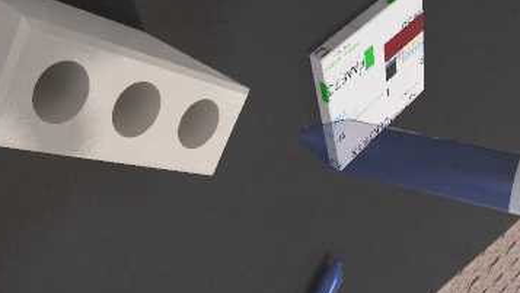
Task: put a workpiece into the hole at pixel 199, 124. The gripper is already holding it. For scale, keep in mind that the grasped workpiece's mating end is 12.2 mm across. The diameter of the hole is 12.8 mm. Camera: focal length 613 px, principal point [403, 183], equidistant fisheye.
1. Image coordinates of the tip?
[300, 135]
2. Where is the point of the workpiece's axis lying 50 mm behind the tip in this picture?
[511, 183]
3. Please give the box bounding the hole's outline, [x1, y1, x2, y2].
[177, 99, 219, 148]
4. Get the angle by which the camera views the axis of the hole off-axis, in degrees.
47.8 deg
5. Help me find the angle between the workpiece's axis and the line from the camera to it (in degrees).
64.4 deg
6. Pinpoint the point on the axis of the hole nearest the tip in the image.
[253, 158]
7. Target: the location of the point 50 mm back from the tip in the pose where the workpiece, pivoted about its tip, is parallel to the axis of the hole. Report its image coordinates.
[484, 237]
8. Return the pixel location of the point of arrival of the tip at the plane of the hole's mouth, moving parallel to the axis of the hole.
[246, 104]
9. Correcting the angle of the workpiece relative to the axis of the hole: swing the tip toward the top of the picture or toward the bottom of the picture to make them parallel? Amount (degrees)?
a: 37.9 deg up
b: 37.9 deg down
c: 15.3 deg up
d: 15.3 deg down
c
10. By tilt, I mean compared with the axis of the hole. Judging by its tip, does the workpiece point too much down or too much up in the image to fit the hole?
down
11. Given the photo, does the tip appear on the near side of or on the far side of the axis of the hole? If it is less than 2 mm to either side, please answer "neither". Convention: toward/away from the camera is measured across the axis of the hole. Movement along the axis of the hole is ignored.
Far side
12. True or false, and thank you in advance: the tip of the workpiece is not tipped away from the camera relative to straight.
True
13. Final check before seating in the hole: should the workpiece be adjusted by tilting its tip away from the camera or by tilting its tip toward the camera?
It should be adjusted by tilting its tip 6.3° away from the camera.
